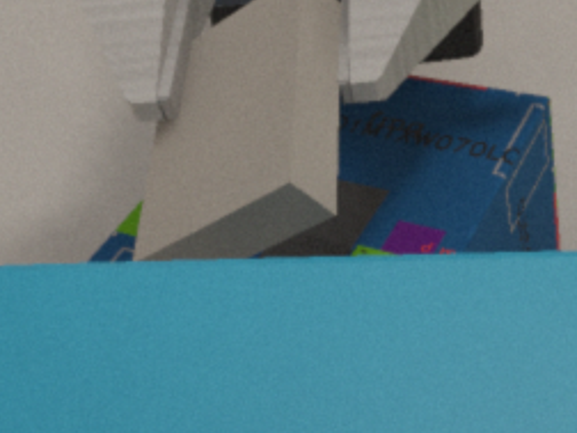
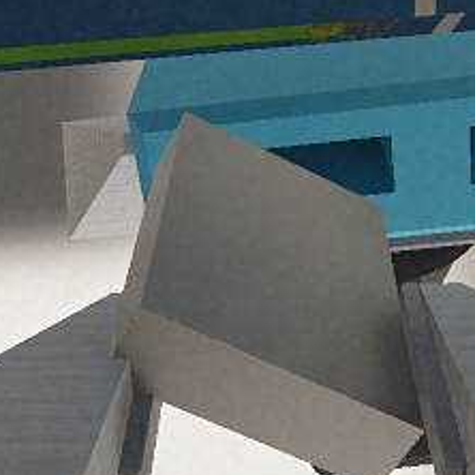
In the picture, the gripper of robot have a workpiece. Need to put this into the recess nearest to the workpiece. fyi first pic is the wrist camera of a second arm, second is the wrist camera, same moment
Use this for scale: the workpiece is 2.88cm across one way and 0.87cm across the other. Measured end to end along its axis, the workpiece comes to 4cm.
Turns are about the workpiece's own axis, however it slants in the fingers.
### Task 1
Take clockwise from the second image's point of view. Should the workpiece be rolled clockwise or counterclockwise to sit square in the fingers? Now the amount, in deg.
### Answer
counterclockwise, 30°
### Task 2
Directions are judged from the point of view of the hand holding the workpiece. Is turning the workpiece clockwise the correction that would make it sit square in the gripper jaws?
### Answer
no
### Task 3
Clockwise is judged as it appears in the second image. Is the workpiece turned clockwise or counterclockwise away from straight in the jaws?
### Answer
clockwise
